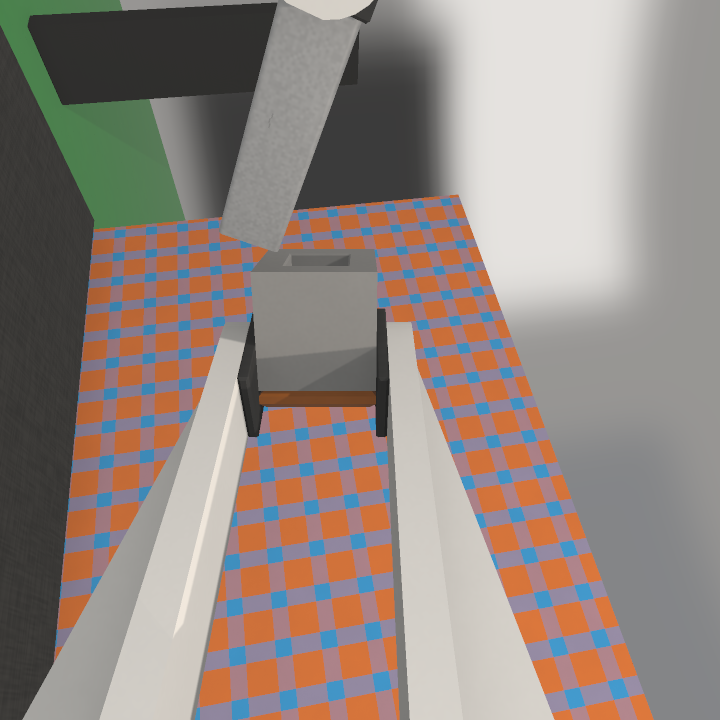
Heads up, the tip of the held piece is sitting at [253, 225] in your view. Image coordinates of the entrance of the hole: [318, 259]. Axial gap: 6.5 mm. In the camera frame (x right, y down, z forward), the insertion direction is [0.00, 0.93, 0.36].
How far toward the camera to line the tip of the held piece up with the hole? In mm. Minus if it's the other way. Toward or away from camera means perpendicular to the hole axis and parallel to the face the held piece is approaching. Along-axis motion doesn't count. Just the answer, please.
-2.3
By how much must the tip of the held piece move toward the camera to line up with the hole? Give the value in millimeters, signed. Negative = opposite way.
-2.3
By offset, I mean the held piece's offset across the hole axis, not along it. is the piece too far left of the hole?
yes
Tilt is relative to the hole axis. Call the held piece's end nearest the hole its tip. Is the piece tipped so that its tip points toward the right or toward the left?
Its tip points toward the left.
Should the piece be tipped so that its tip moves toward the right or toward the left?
Its tip should move toward the right.
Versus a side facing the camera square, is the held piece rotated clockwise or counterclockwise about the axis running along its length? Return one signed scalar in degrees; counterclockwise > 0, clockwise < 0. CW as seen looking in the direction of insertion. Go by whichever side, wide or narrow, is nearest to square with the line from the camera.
1
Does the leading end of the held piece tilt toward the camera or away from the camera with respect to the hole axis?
away
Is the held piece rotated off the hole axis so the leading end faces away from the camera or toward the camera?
away
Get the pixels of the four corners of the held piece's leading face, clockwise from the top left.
[230, 198], [286, 218], [278, 253], [217, 232]
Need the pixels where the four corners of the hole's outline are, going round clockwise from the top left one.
[291, 253], [348, 253], [347, 265], [284, 265]
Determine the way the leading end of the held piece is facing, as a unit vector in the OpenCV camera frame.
[-0.37, 0.61, 0.70]
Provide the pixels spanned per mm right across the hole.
5.6
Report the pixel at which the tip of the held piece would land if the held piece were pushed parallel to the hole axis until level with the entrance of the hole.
[256, 263]
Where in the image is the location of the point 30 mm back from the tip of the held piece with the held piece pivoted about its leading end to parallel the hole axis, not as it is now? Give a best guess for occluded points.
[240, 20]
